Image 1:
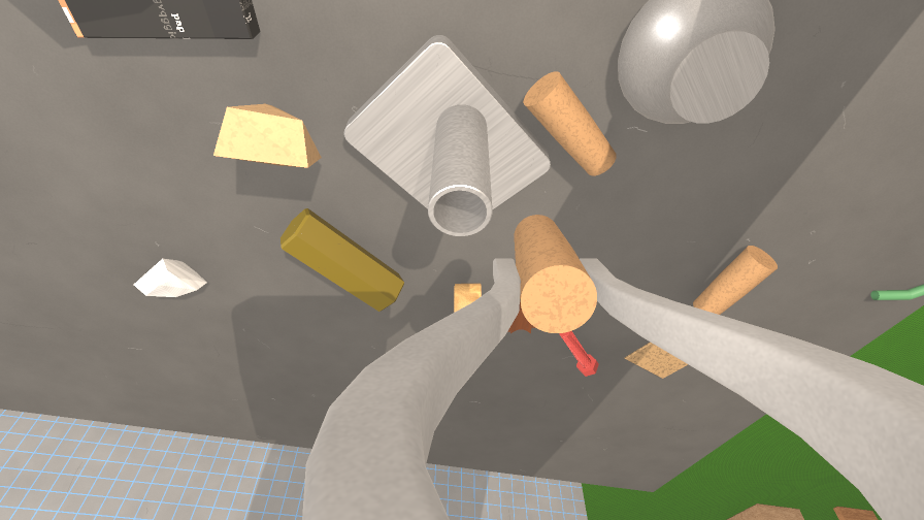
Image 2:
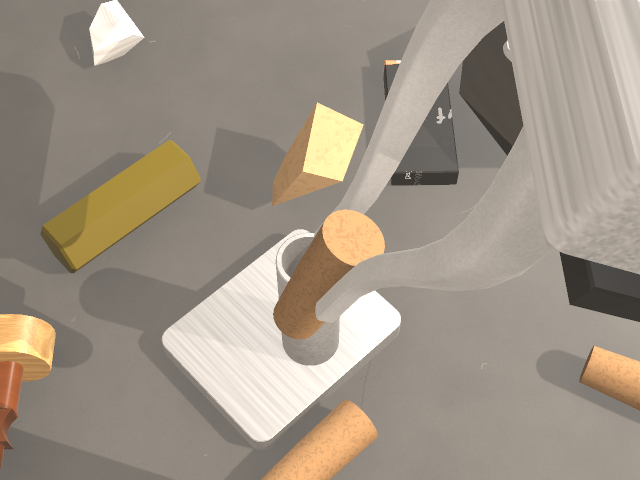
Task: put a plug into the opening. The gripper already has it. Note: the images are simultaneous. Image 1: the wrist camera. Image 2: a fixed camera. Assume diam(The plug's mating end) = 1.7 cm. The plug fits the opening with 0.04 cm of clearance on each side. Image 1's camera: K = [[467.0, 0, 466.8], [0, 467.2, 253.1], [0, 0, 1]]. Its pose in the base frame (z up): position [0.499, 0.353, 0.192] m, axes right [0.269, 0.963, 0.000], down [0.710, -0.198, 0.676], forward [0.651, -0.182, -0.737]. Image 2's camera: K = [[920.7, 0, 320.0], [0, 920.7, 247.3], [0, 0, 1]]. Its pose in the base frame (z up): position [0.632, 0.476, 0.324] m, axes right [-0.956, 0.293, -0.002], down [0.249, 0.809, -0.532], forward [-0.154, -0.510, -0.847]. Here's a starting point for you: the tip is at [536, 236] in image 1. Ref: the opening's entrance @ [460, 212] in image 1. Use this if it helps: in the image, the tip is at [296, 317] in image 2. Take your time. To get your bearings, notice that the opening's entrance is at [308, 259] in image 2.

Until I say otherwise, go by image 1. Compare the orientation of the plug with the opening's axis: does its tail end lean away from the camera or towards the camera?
towards
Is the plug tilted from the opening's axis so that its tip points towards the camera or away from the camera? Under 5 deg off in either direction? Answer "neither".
away
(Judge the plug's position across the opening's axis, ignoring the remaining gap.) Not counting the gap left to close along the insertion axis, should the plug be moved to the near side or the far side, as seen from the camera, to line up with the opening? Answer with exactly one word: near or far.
near
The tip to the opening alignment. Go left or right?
left
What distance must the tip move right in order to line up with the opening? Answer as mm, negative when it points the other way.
-24.5
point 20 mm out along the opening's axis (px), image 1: [459, 253]
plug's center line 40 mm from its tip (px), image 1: [555, 289]
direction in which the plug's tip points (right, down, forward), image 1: [0.02, -0.36, 0.93]
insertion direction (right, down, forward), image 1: [0.00, -0.68, 0.74]
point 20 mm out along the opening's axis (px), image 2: [307, 225]
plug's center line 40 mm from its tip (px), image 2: [345, 249]
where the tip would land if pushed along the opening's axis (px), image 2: [296, 328]
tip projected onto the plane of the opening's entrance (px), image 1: [534, 222]
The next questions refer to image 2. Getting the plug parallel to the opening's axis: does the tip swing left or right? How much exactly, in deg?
right, 21 deg
